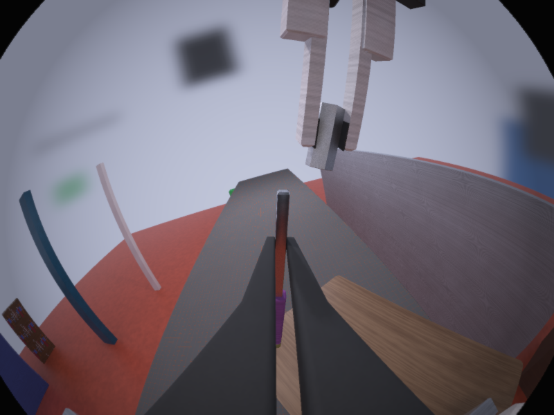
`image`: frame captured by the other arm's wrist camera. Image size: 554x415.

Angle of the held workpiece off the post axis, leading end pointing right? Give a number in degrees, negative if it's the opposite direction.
-8
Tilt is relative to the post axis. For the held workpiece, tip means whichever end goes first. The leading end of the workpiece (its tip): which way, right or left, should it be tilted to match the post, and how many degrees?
Right, 8°
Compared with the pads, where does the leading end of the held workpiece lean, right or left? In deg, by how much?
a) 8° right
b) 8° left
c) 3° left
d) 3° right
b
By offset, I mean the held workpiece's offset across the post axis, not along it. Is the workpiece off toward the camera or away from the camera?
away from the camera
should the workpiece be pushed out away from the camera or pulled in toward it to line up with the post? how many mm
pulled in toward the camera, 6.0 mm
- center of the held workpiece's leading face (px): (318, 167)
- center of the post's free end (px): (283, 190)
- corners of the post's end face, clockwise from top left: (278, 189), (288, 189), (288, 192), (278, 192)
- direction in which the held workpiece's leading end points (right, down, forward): [-0.16, 0.91, 0.39]
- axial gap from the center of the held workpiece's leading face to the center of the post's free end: 12.3 mm
